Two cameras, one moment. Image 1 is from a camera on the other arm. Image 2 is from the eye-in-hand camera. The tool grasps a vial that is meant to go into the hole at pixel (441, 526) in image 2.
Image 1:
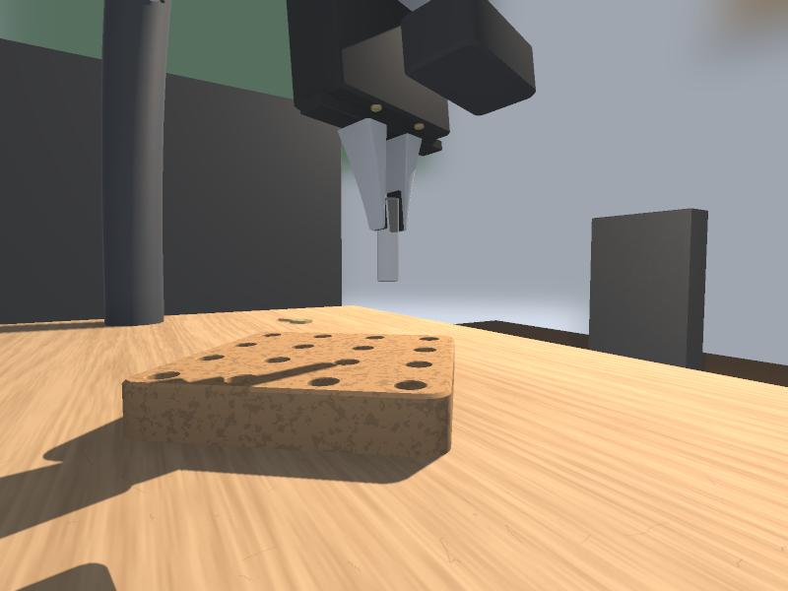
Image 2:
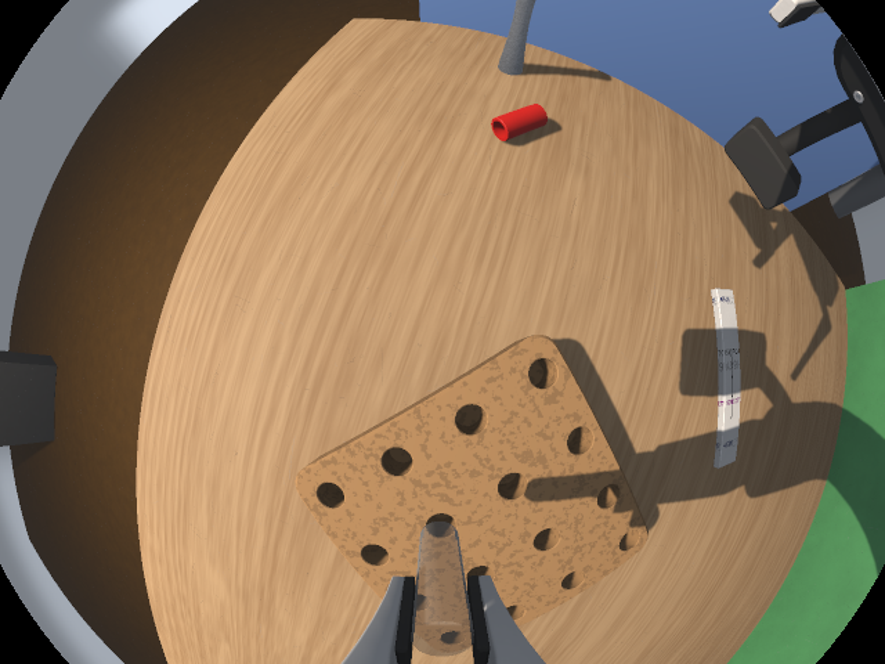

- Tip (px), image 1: (387, 281)
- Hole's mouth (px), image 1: (362, 347)
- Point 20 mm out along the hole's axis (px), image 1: (361, 311)
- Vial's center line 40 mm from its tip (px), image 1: (388, 202)
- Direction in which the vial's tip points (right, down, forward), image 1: [-0.01, 1.00, 0.08]
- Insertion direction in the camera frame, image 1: [0.00, 1.00, 0.06]
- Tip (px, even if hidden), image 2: (439, 535)
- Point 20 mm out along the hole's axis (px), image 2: (442, 551)
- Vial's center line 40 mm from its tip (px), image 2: (442, 632)
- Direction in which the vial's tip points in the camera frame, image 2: [-0.02, 0.13, 0.99]
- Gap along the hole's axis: 36.8 mm
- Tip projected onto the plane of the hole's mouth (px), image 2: (439, 489)
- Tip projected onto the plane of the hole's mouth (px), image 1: (387, 351)
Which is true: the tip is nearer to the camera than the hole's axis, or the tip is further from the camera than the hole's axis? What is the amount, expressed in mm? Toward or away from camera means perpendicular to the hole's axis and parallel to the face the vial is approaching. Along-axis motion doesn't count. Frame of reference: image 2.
Nearer, 17.6 mm
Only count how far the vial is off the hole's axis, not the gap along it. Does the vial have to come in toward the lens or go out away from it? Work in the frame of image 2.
out
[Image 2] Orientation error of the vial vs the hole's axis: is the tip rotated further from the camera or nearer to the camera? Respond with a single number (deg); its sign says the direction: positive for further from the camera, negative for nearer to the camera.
1
